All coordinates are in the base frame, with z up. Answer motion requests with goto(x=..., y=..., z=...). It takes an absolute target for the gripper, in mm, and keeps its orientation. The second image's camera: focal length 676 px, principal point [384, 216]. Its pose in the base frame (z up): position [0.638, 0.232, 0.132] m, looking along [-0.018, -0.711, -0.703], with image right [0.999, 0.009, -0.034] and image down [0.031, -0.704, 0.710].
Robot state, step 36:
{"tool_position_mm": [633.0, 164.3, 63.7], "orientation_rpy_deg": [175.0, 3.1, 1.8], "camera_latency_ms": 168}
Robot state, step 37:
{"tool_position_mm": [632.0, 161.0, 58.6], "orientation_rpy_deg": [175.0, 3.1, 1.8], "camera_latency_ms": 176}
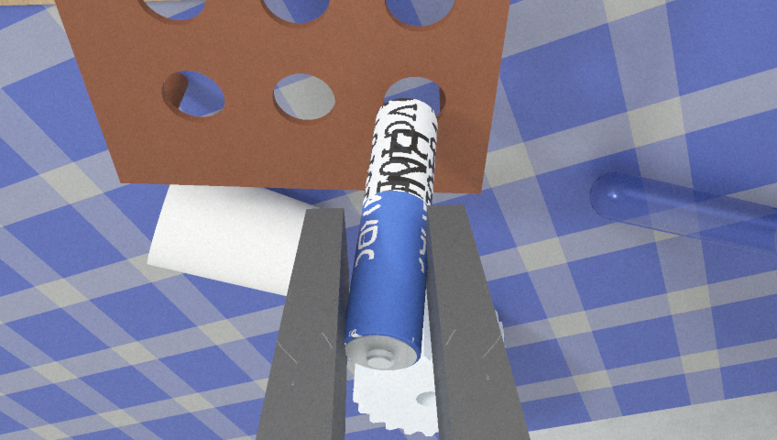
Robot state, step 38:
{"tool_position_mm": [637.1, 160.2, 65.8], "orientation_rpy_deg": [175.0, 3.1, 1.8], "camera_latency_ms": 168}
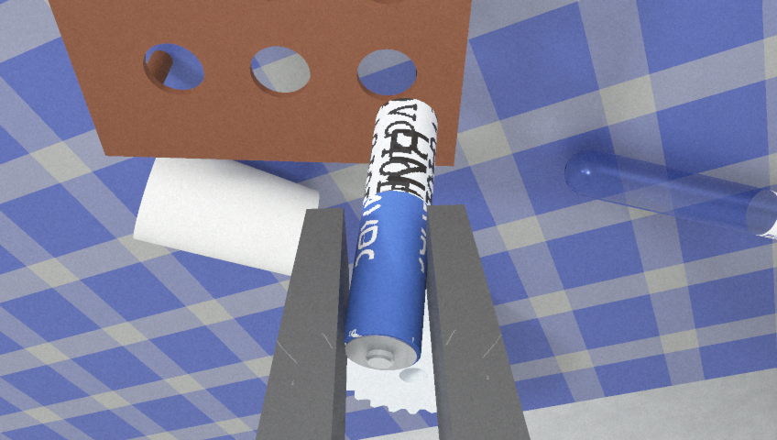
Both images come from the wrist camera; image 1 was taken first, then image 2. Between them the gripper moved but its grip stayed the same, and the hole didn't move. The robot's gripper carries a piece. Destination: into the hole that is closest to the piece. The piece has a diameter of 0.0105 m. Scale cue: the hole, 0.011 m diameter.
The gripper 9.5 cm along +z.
goto(x=637.1, y=160.2, z=160.8)
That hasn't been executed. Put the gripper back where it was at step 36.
goto(x=633.0, y=164.3, z=63.7)
